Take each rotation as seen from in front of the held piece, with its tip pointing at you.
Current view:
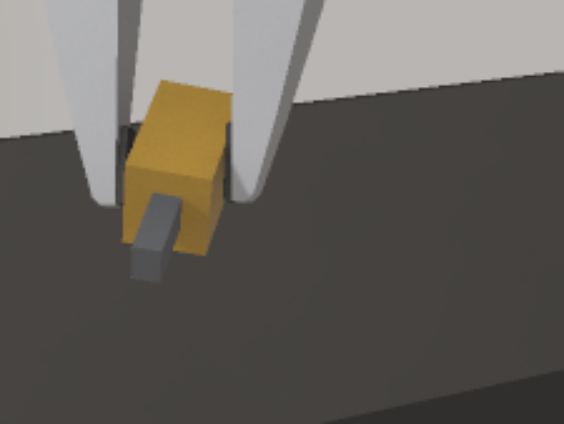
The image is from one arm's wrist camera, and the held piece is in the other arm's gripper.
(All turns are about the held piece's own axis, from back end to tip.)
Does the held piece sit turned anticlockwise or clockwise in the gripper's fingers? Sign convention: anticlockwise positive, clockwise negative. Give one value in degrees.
-17
